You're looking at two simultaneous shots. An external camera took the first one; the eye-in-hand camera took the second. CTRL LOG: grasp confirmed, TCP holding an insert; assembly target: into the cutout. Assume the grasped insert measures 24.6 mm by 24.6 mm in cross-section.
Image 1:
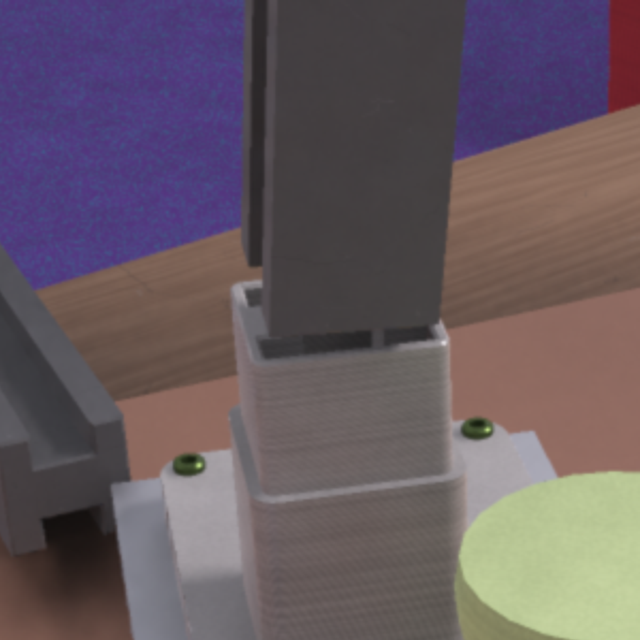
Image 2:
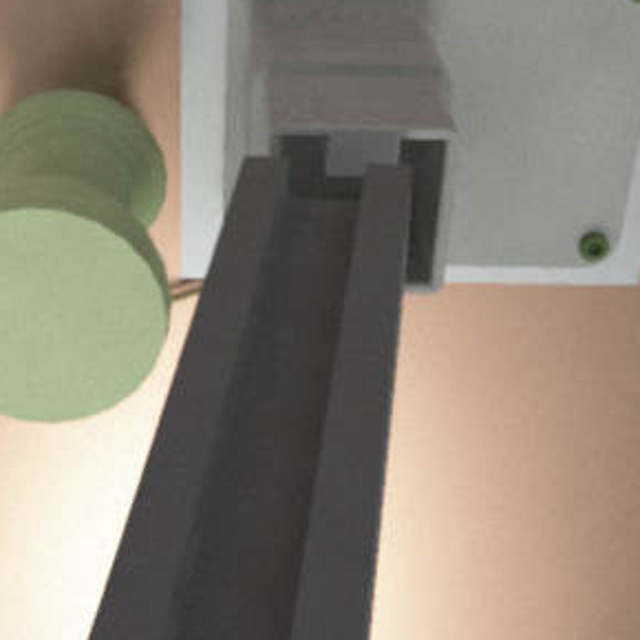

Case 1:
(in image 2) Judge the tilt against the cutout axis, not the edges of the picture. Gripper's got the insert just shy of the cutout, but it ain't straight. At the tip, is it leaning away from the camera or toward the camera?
Toward

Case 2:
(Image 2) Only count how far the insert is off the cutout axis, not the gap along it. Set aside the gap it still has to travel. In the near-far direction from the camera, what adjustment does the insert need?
Move it farther from the camera.

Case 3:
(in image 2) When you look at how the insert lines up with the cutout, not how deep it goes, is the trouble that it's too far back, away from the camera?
No

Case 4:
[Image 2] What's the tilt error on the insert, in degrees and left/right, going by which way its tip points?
10.0° right

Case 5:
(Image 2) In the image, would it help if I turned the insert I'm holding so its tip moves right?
No

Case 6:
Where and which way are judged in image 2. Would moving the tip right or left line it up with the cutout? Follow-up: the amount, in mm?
Right, 5.4 mm

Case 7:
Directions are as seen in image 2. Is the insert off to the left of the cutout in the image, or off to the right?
It's off to the left.

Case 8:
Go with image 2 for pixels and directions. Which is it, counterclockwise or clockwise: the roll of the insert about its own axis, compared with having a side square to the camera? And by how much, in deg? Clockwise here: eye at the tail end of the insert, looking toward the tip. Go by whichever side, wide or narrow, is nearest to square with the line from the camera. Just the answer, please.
Counterclockwise, 8.1 degrees

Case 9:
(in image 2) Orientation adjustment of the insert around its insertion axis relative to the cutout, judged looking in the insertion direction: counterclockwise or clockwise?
clockwise
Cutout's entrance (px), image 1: (336, 311)
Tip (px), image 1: (338, 285)
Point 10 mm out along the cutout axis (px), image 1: (333, 250)
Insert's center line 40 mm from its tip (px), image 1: (349, 36)
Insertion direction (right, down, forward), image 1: [0.02, 0.86, 0.51]
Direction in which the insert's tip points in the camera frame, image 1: [-0.08, 0.77, 0.63]
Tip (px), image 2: (326, 230)
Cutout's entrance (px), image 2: (358, 213)
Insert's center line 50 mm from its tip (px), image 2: (284, 438)
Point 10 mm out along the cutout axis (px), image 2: (364, 243)
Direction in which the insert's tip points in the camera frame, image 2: [0.16, -0.55, 0.82]
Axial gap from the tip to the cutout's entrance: 6.8 mm
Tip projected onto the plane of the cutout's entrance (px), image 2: (323, 210)
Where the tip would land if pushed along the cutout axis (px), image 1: (340, 327)
